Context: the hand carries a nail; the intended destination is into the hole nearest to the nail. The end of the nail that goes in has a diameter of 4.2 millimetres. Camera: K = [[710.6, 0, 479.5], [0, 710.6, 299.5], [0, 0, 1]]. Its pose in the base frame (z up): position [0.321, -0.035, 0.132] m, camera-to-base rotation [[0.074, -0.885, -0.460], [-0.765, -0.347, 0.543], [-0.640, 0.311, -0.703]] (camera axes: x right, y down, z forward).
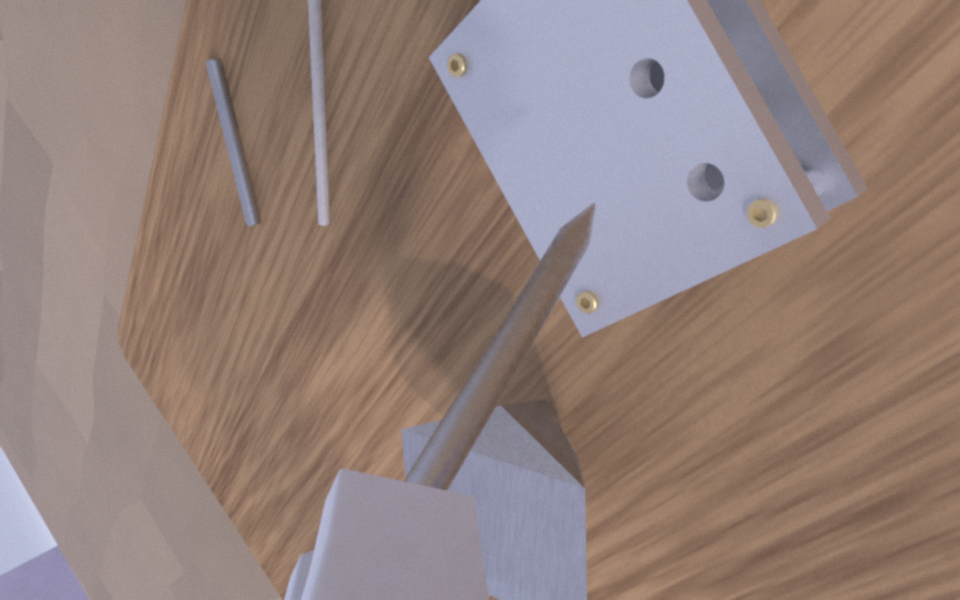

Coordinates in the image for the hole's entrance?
(705, 182)
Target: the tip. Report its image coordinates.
(593, 204)
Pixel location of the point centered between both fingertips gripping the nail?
(376, 534)
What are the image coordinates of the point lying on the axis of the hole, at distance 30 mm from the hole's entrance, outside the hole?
(603, 229)
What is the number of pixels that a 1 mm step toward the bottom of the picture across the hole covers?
6.5
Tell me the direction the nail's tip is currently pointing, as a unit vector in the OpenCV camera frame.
[0.47, -0.72, 0.50]
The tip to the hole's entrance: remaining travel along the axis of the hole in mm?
27.3 mm
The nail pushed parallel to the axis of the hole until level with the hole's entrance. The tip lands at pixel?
(687, 166)
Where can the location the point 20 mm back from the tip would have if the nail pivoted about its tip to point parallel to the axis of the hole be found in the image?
(495, 245)
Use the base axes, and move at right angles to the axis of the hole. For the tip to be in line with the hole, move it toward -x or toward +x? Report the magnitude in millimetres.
1.7 mm -x
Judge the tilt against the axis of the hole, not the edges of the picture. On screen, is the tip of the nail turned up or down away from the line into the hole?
up
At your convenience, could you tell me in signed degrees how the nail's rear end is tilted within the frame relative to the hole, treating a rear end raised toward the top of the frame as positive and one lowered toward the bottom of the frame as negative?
-27°
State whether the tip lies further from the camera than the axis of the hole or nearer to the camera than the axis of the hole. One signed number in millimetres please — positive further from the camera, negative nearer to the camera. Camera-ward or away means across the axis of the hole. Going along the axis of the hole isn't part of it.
1.7
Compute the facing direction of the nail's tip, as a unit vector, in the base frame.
[0.44, 0.16, -0.88]
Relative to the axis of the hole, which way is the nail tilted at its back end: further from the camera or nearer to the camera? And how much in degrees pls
9 degrees further
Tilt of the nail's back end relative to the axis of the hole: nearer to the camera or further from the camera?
Further
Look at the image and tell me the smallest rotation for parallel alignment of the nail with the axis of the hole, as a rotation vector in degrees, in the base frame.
[-10, 26, 0]
